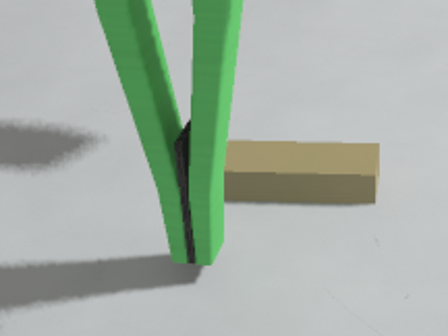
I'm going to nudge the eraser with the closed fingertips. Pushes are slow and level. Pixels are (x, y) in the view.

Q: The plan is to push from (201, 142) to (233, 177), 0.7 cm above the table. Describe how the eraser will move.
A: It slides, and turns counterclockwise by about 20° (seen from above).
